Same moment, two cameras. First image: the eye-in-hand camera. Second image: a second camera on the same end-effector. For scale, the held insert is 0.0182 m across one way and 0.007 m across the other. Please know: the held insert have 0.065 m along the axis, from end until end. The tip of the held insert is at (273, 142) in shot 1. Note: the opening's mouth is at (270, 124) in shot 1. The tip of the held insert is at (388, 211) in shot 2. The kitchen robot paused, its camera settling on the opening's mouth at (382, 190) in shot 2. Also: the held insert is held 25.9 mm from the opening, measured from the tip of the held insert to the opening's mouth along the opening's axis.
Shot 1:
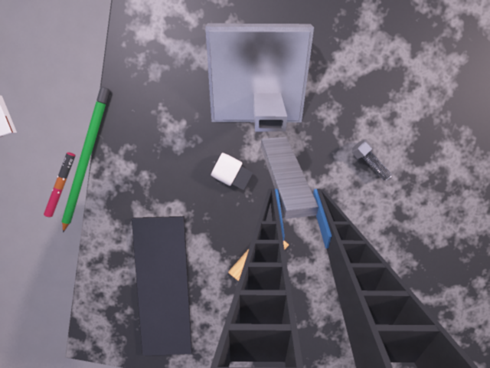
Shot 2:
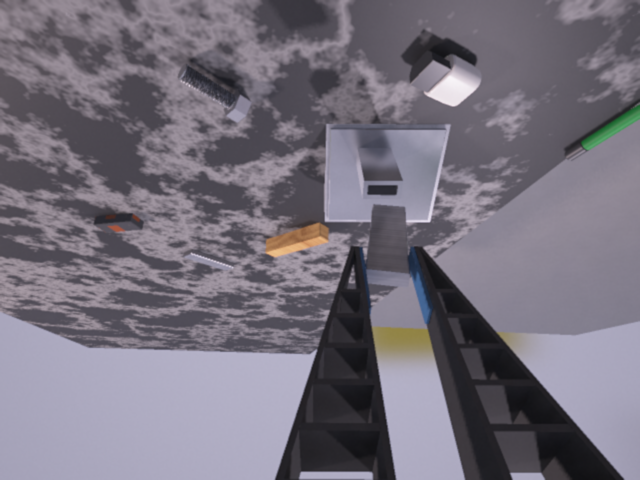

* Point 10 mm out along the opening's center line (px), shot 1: (271, 130)
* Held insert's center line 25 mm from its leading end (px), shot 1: (282, 165)
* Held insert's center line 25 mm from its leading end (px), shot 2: (387, 232)
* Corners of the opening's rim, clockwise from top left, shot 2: (367, 184), (398, 184), (396, 195), (366, 195)
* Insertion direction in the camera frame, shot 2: [0.00, -0.59, 0.81]
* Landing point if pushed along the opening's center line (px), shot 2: (382, 188)
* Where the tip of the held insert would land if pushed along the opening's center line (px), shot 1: (271, 125)
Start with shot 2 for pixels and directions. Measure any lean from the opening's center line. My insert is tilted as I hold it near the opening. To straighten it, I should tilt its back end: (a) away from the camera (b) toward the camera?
a
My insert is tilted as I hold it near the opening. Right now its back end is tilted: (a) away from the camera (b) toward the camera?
b
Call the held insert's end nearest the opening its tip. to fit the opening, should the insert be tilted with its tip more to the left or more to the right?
left
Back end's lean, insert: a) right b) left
b
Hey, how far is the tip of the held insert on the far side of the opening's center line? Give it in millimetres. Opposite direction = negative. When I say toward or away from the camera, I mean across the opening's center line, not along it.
-1.2
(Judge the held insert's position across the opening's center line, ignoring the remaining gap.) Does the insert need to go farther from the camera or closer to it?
Farther from the camera, by 1.2 mm.
